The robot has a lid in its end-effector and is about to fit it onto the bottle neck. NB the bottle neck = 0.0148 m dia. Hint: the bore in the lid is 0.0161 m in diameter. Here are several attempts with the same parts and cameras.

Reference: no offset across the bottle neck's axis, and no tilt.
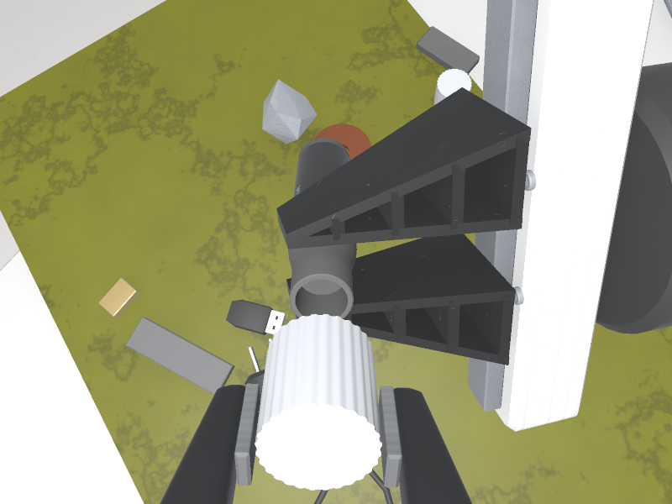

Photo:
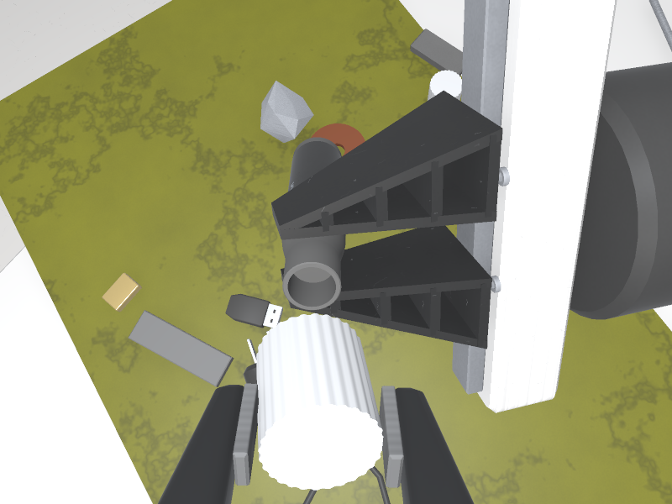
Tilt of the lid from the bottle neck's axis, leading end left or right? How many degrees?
Left, 7°
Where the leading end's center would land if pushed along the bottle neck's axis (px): [313, 272]

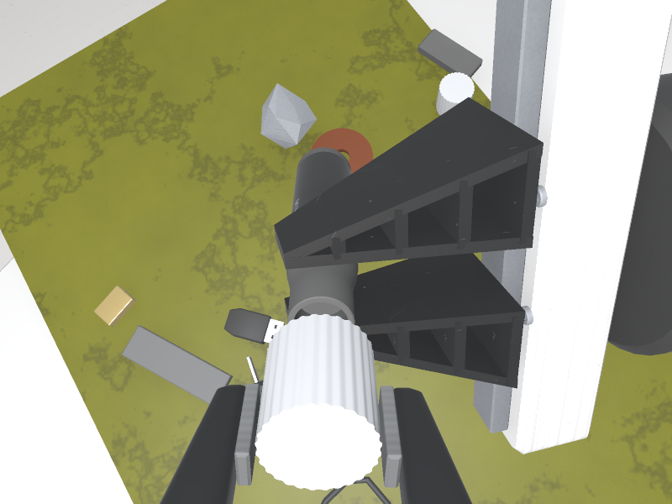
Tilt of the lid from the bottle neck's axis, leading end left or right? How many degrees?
0°
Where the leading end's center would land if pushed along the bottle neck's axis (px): [321, 324]

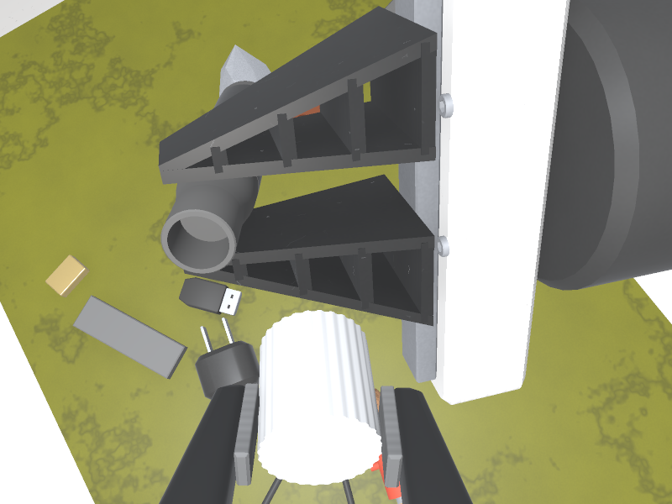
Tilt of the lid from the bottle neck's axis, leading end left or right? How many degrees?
Left, 6°
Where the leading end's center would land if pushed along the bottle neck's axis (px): [314, 321]

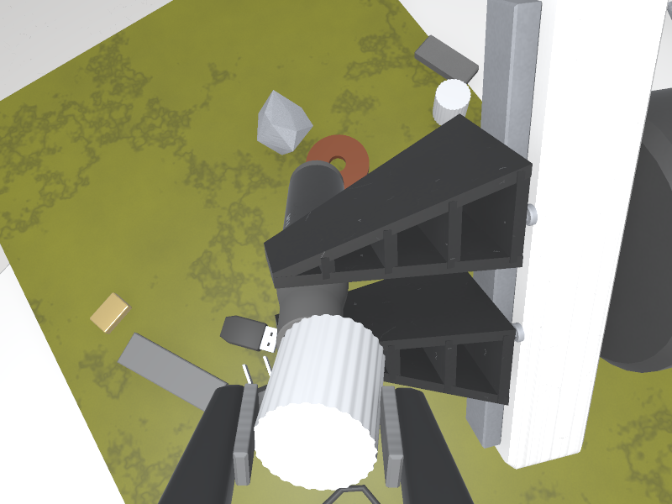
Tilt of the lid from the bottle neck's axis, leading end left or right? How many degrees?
Right, 8°
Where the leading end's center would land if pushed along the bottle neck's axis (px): [331, 332]

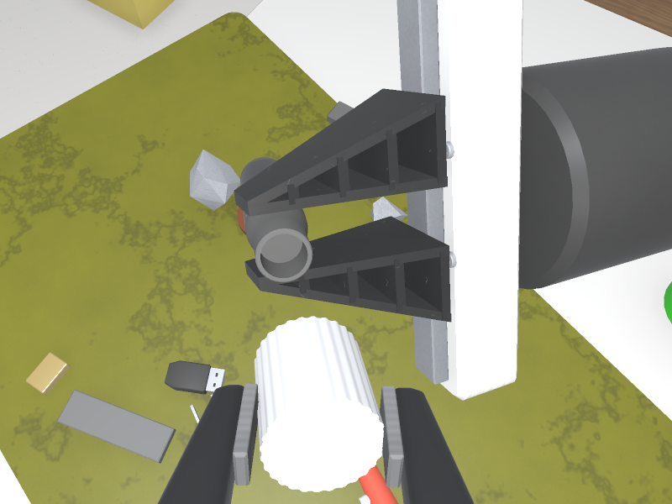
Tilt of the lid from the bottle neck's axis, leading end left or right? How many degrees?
Right, 2°
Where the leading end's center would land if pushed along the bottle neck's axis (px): [289, 287]

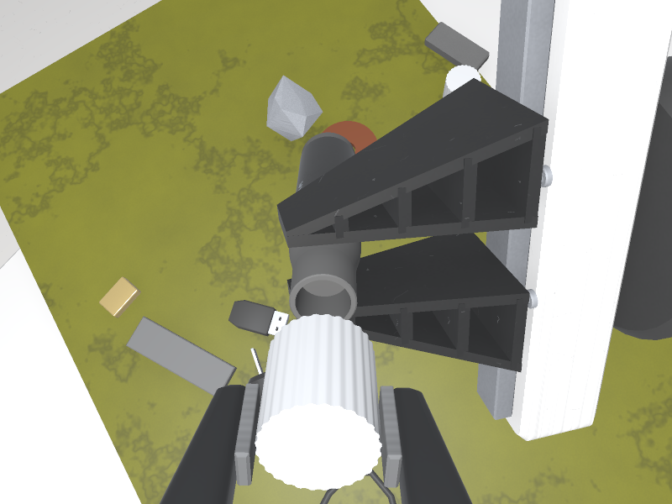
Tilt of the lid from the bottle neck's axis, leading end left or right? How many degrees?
0°
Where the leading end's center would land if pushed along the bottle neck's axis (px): [322, 319]

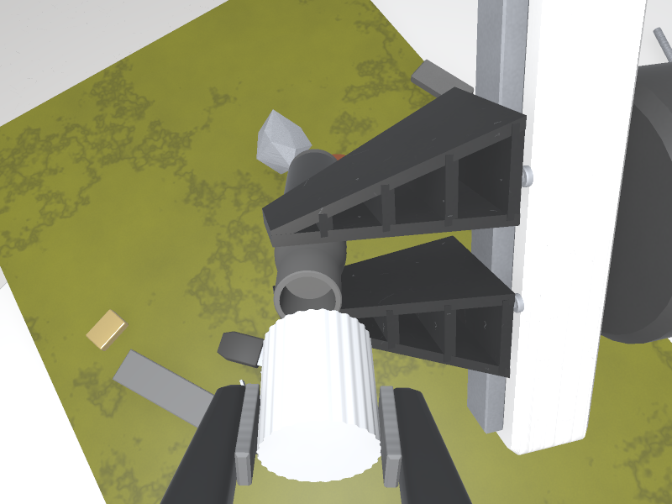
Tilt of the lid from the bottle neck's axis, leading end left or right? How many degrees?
Left, 3°
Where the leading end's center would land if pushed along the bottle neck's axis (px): [318, 313]
